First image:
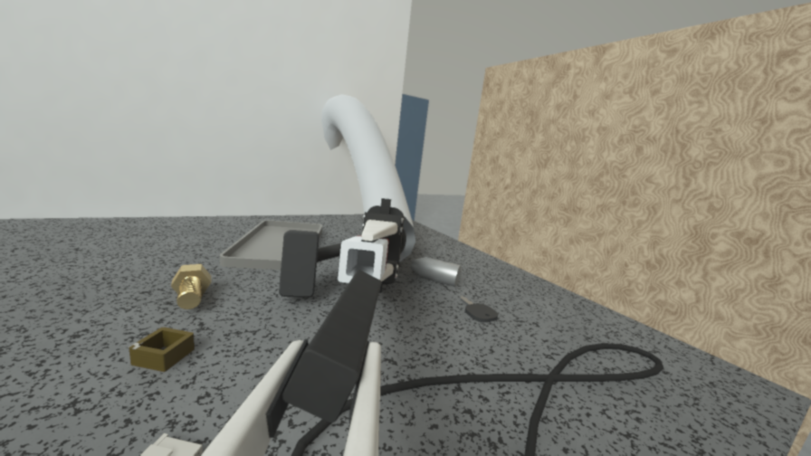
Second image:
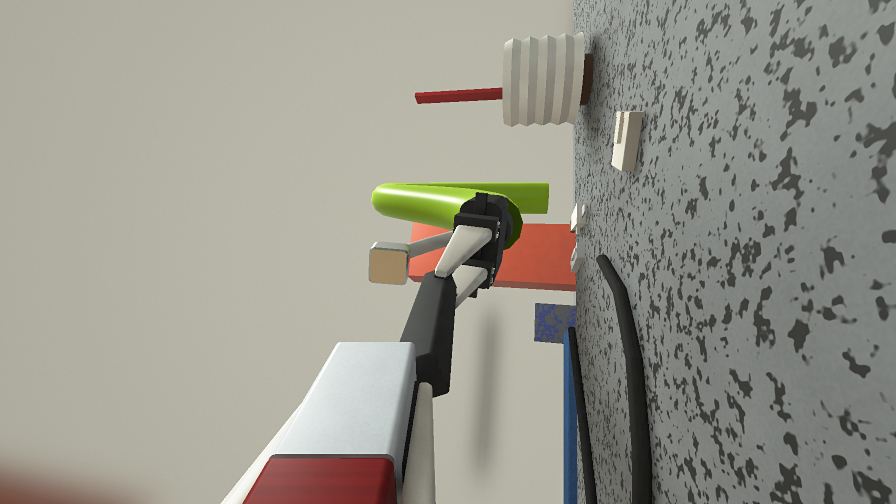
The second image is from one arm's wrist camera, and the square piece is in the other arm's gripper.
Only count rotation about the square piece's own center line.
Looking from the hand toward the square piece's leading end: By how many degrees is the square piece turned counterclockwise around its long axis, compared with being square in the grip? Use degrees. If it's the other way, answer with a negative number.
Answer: -26
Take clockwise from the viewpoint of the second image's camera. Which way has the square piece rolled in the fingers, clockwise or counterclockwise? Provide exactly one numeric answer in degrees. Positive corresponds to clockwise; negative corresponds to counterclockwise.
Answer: -26
